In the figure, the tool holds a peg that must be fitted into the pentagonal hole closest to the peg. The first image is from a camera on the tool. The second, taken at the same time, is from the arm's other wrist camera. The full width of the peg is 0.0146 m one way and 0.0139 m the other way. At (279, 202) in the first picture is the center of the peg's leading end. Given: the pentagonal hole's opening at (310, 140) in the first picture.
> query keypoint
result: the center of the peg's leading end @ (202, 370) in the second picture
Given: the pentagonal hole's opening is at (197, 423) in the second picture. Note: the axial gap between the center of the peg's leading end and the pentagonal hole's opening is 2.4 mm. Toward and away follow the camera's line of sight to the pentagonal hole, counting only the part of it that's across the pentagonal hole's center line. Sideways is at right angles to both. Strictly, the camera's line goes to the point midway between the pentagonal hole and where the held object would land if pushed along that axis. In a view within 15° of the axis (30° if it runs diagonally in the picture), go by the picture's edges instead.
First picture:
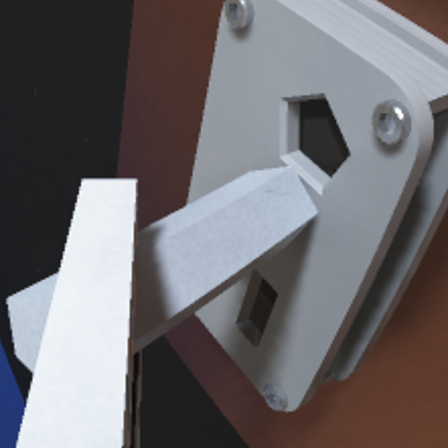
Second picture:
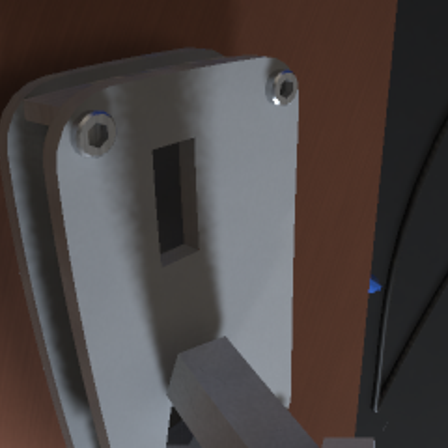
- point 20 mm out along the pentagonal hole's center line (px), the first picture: (213, 174)
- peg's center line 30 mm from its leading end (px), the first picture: (169, 272)
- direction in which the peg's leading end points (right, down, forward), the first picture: [0.68, -0.23, 0.69]
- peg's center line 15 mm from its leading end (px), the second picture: (246, 428)
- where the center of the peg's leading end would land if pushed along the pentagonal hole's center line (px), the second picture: (193, 365)
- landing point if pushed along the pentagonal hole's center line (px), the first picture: (289, 198)
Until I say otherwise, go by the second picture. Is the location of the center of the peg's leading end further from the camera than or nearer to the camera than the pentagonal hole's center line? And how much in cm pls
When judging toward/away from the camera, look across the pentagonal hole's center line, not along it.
nearer, 1.01 cm
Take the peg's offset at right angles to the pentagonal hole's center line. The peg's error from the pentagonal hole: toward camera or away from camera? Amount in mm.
Toward camera, 10.1 mm.
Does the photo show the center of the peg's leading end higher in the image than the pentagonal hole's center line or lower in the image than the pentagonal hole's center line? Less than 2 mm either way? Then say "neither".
higher
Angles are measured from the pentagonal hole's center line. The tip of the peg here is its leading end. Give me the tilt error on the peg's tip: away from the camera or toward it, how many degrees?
Away from the camera, 2°
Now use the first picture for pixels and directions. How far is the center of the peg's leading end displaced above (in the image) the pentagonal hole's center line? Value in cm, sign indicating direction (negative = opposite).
-0.79
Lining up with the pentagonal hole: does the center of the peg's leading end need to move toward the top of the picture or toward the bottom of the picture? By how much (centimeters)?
up, 0.79 cm
